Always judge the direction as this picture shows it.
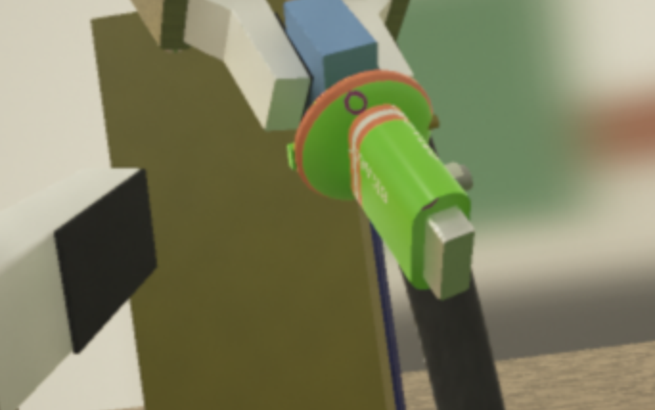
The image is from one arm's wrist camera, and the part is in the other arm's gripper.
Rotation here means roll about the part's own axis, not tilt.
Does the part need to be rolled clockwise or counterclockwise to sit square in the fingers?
clockwise
